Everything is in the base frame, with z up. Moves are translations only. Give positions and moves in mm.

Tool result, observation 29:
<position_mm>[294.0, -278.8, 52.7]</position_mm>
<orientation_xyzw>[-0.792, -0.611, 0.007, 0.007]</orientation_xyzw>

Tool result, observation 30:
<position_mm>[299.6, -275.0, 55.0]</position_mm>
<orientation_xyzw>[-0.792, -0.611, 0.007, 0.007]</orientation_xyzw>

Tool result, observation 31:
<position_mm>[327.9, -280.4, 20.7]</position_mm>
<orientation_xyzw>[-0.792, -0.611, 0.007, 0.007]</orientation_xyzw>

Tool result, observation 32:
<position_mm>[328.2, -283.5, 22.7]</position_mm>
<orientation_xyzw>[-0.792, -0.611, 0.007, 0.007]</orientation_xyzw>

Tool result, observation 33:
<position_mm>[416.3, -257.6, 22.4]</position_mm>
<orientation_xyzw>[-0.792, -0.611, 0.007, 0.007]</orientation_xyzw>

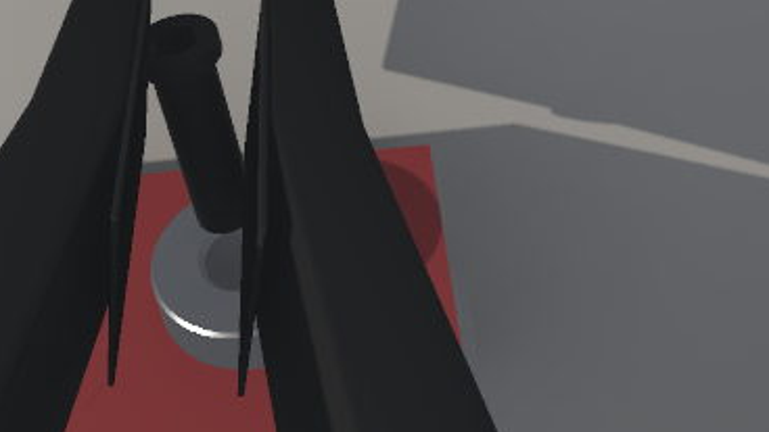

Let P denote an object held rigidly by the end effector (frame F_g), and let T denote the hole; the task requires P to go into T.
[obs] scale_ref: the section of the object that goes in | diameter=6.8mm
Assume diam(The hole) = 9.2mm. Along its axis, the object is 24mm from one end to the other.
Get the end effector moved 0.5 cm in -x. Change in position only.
[-5.0, 0.0, 0.0]
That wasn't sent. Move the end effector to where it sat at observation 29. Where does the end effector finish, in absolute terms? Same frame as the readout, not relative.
[294.0, -278.8, 52.7]
